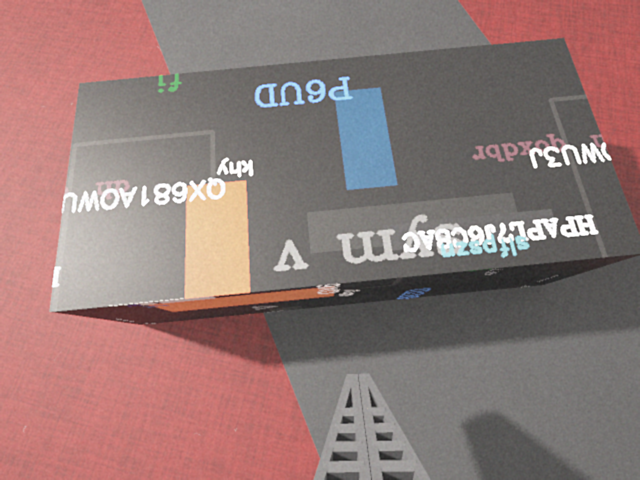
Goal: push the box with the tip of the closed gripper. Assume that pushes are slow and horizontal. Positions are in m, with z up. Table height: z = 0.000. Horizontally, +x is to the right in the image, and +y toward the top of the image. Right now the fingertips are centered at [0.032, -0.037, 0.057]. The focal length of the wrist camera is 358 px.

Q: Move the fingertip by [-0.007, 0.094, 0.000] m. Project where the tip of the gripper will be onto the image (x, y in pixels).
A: [333, 148]

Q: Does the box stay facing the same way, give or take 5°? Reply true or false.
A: true
